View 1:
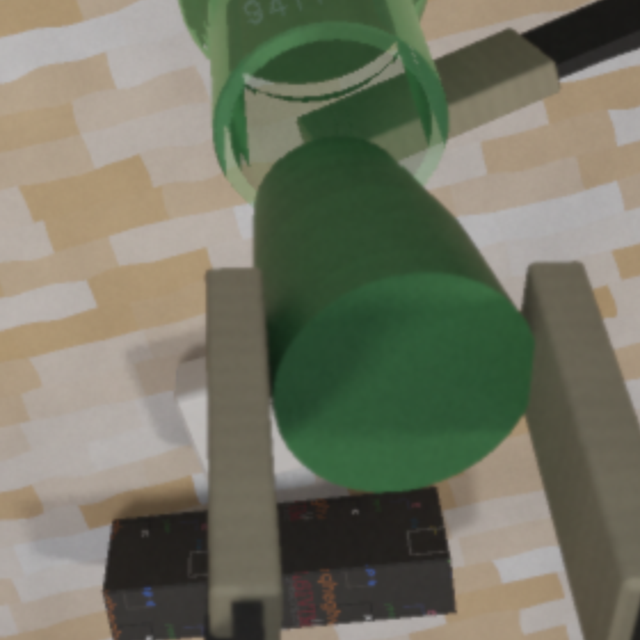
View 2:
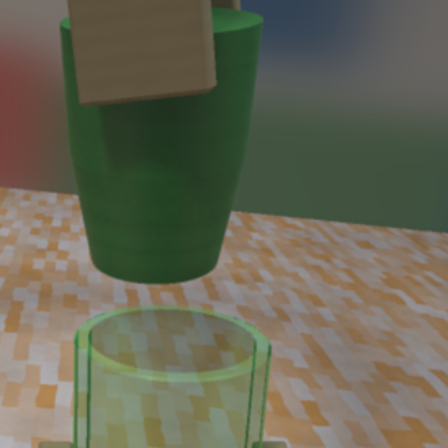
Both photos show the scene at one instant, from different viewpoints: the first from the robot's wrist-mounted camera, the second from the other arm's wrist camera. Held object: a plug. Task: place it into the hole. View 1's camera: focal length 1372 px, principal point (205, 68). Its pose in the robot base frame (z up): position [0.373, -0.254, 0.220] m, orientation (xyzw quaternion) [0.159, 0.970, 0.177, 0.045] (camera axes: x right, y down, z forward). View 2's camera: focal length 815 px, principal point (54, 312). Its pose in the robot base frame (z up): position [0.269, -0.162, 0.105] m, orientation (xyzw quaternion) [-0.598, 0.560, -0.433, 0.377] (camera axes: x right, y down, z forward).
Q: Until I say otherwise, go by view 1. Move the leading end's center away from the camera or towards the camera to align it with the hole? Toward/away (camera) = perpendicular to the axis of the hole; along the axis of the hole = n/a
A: towards

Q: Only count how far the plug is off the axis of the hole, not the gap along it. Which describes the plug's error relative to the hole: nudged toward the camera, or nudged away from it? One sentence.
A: It's nudged away from the camera.

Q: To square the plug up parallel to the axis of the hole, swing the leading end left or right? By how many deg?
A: right, 7 degrees

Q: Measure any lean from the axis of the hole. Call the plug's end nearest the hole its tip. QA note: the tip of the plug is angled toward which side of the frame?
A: Left
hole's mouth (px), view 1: (330, 131)
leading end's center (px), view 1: (331, 205)
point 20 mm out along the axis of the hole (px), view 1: (346, 215)
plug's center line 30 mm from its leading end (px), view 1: (395, 360)
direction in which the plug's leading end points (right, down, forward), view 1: [-0.13, -0.43, 0.89]
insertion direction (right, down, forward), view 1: [-0.01, -0.44, 0.90]
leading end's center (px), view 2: (154, 257)
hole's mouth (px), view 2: (171, 338)
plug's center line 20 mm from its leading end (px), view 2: (157, 126)
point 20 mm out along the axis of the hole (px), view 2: (178, 210)
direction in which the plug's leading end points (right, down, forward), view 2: [0.03, 0.89, 0.46]
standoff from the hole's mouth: 0.012 m
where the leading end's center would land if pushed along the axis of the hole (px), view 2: (150, 333)
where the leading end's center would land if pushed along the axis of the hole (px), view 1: (322, 154)

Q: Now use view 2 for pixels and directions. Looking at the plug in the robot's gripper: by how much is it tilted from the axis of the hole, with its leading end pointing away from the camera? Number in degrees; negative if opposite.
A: 7

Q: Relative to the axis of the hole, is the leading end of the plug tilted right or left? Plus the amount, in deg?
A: right, 1 degree
